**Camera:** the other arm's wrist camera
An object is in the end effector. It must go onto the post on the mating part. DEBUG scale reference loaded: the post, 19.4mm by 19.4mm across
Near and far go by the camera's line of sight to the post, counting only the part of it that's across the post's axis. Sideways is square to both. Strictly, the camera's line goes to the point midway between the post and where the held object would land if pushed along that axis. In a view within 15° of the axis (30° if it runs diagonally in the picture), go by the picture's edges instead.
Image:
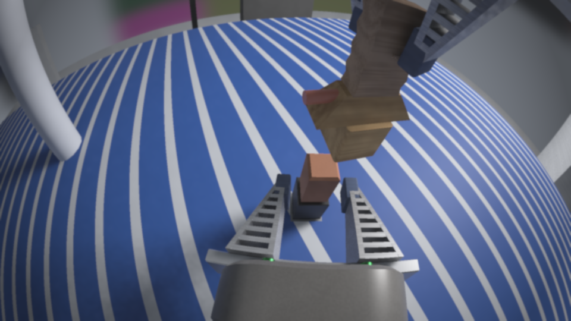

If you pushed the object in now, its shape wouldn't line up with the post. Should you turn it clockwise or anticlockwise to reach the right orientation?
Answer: Turn it clockwise.
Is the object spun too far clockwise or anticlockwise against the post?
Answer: anticlockwise
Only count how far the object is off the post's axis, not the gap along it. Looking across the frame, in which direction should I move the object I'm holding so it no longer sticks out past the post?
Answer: To the left.
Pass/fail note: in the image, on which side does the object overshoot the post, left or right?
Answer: Right
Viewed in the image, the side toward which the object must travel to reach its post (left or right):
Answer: Left
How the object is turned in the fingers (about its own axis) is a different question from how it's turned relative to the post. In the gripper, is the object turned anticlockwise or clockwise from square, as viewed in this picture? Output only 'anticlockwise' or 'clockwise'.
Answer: clockwise
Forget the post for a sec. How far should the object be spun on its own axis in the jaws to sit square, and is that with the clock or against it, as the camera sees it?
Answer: 20 degrees against the clock
